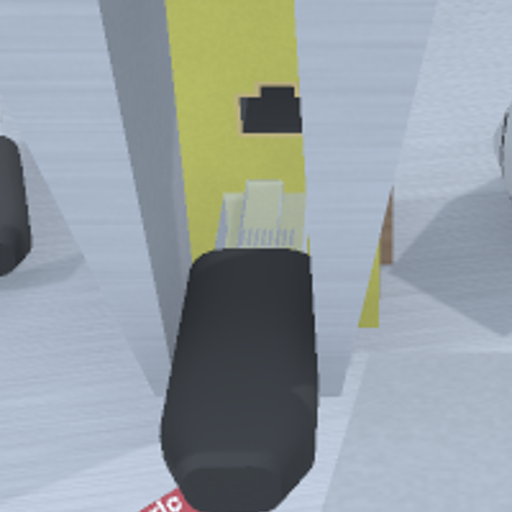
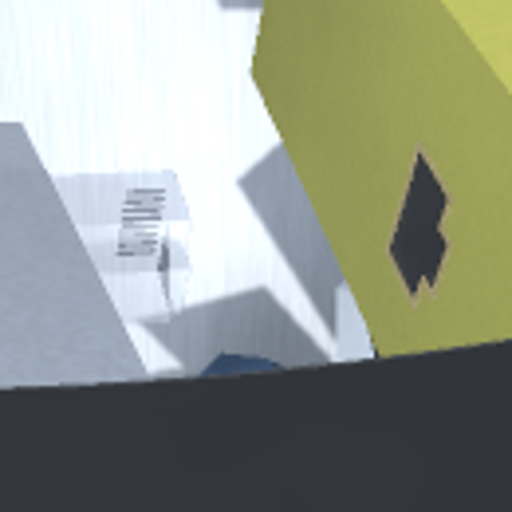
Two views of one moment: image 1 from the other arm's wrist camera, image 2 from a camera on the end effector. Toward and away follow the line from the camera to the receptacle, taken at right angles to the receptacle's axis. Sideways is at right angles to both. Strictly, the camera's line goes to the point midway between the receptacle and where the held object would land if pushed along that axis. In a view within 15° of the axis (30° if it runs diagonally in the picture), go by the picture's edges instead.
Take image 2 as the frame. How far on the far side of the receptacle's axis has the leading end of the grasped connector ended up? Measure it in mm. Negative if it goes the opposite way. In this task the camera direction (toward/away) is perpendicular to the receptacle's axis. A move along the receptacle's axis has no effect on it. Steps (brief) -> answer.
Image 2: tip at [173, 246], receptacle at [417, 225]
Image 1: tip at [266, 209], receptacle at [278, 115]
Let g be the gap along the axis, d the offset away from image 2's camera, and s the offset downward in image 2
s ≈ 0.0 mm
In image 2 it looks 20.5 mm out along the axis: 0.9 g + 0.43 d = 20.5
In image 1 it looks 0.0 mm across the axis (right is positive): 0.78 d + 0.62 s = 0.0
Solving: g = 22.8 mm, d = 0.0 mm
Final answer: 0.0
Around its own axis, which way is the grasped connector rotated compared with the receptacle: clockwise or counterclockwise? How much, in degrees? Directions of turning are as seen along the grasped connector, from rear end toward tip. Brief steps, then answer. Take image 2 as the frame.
Across its tip, its midline runs from [163, 295] to [184, 194]
Matched to the receptacle, that would run from [163, 295] to [184, 194]
So it's rolled about 0°
Final answer: 0 degrees
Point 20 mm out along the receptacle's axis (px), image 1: [268, 197]
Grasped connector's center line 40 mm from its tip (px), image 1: [239, 437]
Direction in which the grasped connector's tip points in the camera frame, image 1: [-0.02, -0.58, 0.81]
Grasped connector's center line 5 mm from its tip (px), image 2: [116, 250]
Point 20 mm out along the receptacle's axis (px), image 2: [205, 244]
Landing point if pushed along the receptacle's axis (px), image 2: [417, 225]
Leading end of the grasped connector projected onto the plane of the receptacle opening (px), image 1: [278, 115]
